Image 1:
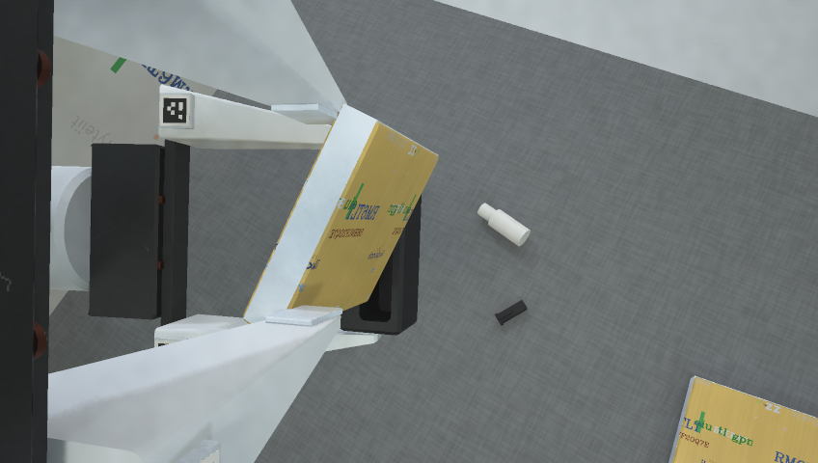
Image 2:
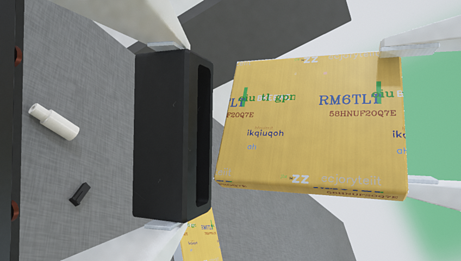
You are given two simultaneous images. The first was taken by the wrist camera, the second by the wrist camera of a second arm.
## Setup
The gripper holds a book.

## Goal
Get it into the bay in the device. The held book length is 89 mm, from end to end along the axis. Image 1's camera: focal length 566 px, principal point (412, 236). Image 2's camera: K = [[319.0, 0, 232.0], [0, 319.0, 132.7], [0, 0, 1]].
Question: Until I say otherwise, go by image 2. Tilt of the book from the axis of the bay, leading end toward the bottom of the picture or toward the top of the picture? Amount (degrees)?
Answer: 0°
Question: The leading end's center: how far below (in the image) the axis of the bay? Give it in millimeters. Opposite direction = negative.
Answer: -8
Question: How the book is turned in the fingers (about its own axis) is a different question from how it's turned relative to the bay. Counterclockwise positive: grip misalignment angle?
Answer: -25°
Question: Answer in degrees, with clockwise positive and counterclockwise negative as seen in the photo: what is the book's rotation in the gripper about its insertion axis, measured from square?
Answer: +25°
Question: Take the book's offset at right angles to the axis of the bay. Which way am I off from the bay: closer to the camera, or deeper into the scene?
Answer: Deeper into the scene.
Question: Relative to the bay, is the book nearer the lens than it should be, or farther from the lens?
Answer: Farther
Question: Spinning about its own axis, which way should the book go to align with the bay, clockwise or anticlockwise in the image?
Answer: It should go anticlockwise.
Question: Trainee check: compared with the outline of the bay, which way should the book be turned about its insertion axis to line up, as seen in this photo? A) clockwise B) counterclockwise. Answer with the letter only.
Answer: B
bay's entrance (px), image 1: (377, 241)
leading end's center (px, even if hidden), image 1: (390, 224)
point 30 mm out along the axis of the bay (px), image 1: (355, 243)
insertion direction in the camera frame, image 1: [0.25, -0.02, 0.97]
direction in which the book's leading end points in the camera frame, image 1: [0.25, -0.02, 0.97]
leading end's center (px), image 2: (229, 121)
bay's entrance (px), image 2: (203, 135)
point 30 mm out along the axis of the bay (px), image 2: (254, 136)
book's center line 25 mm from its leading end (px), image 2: (271, 120)
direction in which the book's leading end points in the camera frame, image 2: [-0.93, -0.01, 0.37]
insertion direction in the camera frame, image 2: [-0.93, -0.01, 0.37]
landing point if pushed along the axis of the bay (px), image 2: (211, 121)
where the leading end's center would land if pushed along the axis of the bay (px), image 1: (397, 224)
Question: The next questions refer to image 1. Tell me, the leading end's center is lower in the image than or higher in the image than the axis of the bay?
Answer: higher
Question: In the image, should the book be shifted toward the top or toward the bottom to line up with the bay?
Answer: Toward the bottom
